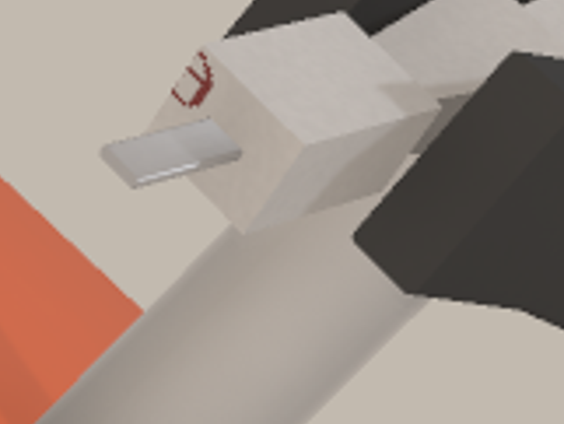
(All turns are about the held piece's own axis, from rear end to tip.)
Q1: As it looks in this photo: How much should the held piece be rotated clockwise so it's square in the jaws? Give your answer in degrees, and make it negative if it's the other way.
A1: 0
